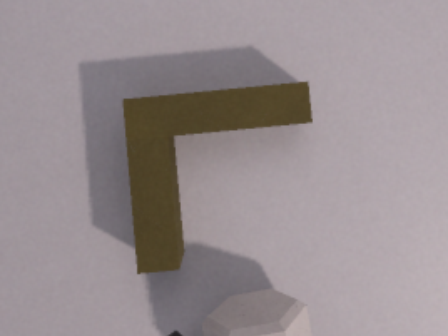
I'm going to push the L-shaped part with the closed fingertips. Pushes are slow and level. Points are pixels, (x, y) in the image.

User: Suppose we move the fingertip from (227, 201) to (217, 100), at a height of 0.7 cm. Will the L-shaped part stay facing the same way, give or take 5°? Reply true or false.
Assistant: false
